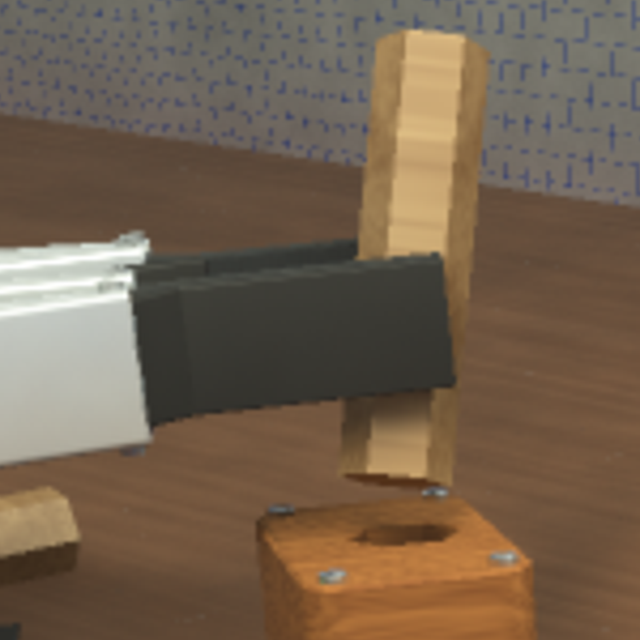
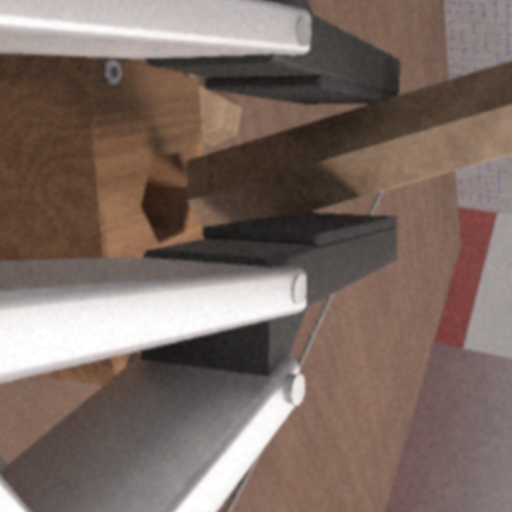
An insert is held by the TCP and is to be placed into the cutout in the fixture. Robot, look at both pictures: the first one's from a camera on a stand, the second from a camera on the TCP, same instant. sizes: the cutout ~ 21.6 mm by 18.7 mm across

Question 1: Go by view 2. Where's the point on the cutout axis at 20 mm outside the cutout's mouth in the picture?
(247, 199)

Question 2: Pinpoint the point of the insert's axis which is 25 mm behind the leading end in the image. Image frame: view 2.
(310, 168)

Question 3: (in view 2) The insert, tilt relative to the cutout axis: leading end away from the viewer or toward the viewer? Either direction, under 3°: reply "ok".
toward

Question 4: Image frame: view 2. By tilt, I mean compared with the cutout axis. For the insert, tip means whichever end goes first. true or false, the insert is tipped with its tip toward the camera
true

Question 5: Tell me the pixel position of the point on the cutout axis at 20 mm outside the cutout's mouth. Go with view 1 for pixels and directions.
(396, 426)

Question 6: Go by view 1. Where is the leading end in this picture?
(394, 481)

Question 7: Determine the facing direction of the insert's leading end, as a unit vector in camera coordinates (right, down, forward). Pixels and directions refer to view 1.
[-0.09, 1.00, -0.01]

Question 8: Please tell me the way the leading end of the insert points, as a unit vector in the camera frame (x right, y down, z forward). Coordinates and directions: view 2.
[-0.95, 0.28, 0.16]

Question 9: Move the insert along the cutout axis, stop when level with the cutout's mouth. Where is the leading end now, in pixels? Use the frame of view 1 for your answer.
(398, 534)

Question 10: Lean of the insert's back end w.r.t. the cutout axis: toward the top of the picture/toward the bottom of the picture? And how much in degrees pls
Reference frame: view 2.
18° up

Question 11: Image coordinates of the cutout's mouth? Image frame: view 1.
(404, 533)

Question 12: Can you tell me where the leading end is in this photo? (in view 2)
(205, 199)

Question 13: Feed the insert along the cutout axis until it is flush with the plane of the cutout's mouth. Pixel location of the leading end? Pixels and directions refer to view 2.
(166, 198)

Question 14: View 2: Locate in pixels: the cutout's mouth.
(169, 196)

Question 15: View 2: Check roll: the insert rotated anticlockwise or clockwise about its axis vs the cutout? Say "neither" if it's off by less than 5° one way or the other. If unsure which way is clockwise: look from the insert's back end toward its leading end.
clockwise

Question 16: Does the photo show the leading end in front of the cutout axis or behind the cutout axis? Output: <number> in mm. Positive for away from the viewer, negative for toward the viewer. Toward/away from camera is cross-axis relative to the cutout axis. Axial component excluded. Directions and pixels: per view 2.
-1.0

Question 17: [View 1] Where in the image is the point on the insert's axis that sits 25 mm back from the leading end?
(406, 346)

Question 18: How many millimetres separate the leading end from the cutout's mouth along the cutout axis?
10.0 mm

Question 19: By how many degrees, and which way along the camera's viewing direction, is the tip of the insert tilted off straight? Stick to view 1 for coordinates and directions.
18° toward the camera

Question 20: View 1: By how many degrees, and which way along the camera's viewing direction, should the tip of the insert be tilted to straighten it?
18° away from the camera
